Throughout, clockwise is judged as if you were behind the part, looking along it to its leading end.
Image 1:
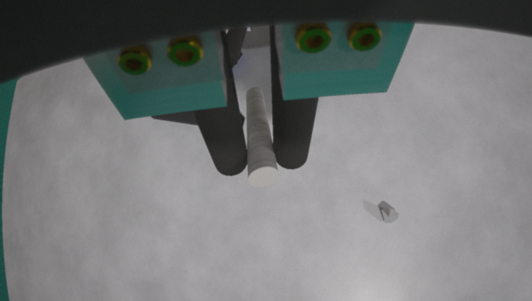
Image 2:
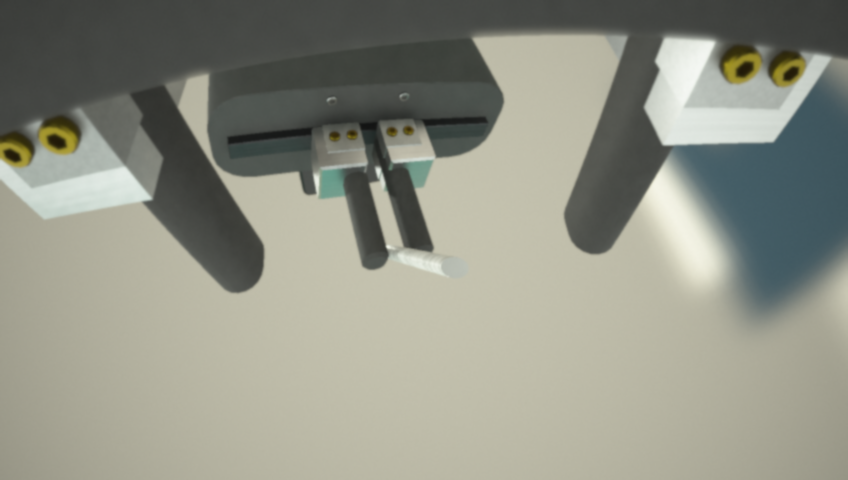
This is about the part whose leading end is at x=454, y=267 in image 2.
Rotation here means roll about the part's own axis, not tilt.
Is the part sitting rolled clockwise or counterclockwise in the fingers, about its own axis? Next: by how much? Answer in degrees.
17 deg counterclockwise
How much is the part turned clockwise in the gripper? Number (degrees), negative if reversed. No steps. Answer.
-17
